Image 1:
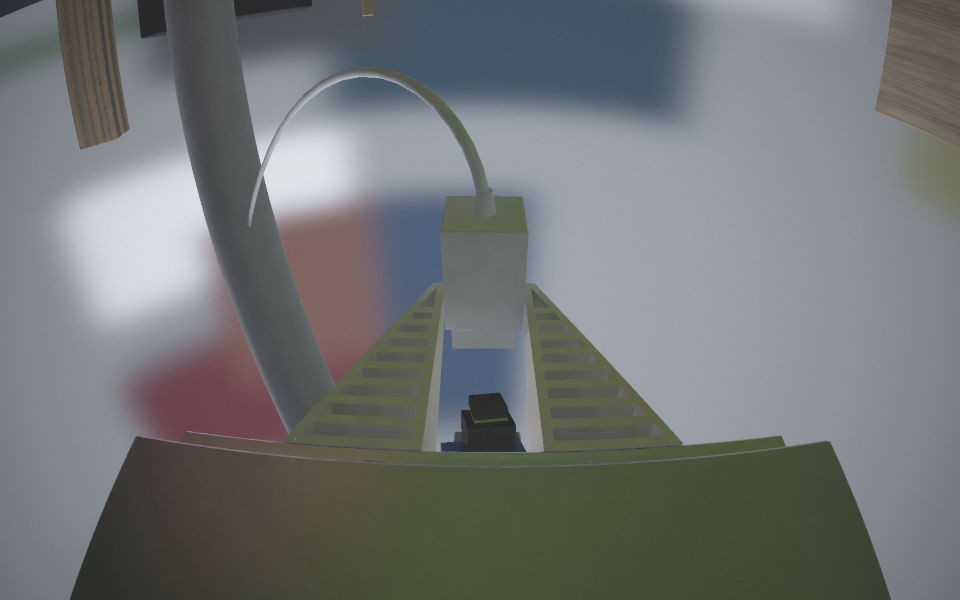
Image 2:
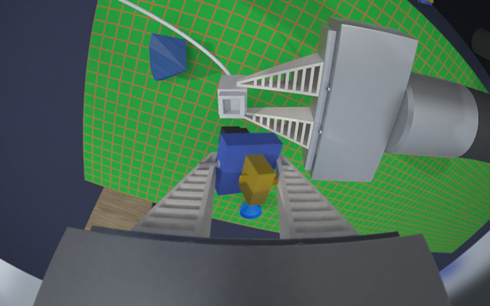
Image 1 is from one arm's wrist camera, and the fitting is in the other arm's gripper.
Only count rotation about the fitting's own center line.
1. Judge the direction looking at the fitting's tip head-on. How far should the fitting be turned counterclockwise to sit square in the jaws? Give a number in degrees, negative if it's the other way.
-12
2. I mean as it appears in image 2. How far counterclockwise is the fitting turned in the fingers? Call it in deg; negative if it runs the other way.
-12
